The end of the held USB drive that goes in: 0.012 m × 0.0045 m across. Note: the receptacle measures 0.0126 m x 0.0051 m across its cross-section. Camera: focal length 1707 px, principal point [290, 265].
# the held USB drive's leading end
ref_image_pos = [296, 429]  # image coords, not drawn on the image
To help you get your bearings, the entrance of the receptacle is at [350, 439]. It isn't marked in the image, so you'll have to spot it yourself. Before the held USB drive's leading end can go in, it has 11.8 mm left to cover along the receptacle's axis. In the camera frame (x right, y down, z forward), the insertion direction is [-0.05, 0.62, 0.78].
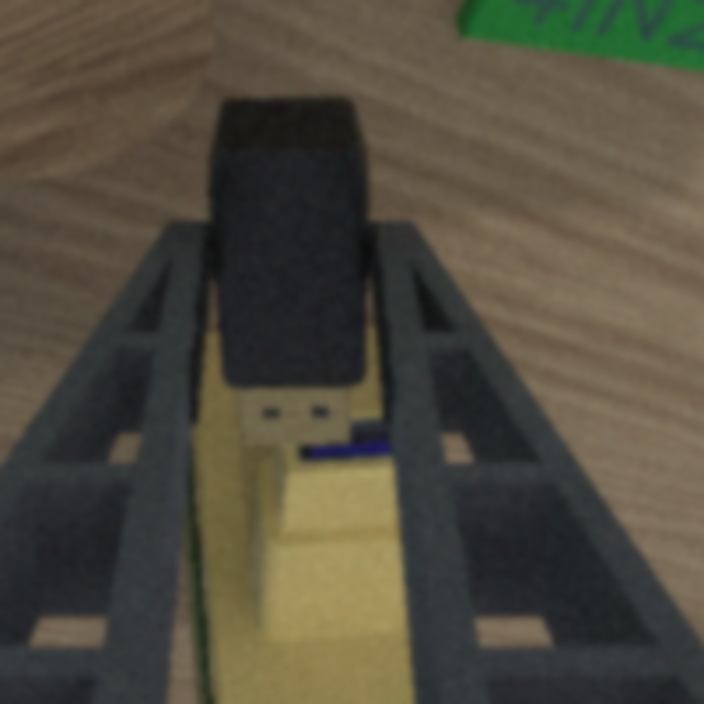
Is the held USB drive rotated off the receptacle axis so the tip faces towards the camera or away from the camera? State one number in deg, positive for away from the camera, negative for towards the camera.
-6
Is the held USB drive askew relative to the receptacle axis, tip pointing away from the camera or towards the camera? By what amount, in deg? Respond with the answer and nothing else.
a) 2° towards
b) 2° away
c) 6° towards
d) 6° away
c
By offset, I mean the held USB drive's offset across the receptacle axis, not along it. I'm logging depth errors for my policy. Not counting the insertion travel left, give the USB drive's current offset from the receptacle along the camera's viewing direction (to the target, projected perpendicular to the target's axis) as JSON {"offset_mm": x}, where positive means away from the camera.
{"offset_mm": -7.2}
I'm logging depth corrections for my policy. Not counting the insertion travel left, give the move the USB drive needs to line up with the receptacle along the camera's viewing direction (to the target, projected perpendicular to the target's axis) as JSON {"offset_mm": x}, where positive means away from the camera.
{"offset_mm": 7.2}
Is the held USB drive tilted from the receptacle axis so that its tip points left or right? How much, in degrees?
Right, 5°
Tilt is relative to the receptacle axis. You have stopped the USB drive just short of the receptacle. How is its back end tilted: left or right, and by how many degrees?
Left, 5°
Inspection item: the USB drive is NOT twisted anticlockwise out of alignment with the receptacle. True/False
True
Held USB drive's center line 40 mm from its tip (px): [288, 162]
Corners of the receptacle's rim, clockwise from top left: [296, 425], [399, 418], [405, 454], [300, 461]
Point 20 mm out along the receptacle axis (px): [365, 342]
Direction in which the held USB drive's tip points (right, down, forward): [0.02, 0.70, 0.71]
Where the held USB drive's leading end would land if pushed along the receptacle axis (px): [290, 484]
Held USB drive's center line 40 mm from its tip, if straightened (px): [319, 196]
